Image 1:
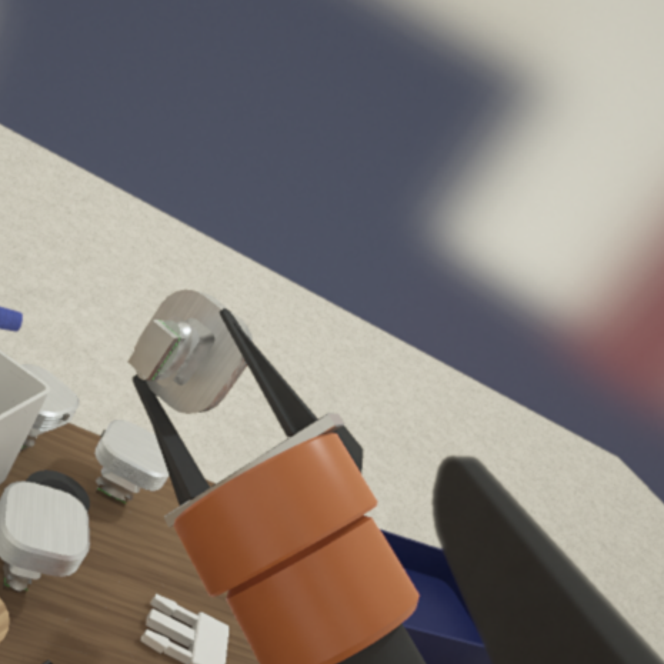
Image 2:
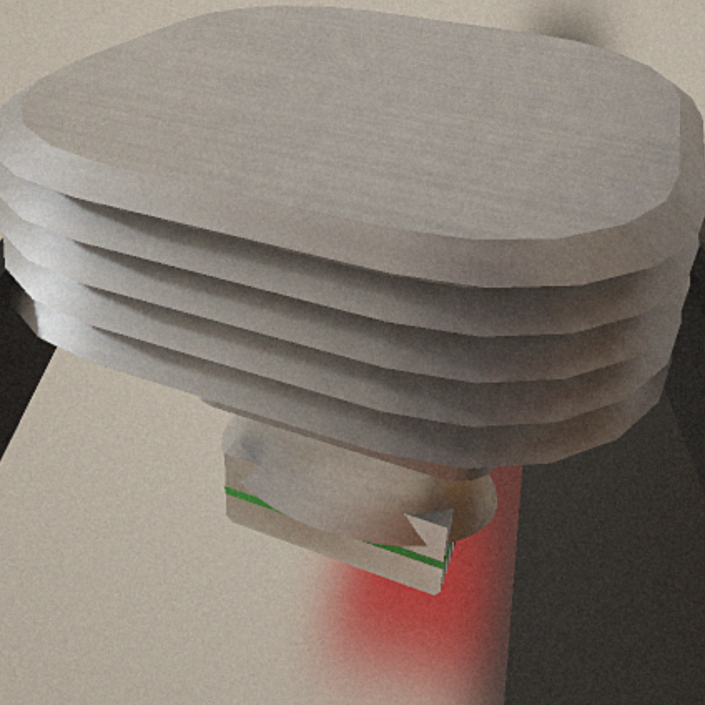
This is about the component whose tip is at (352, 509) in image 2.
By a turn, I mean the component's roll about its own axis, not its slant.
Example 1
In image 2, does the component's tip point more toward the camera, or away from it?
Away

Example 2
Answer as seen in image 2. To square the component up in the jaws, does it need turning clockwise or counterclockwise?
Counterclockwise
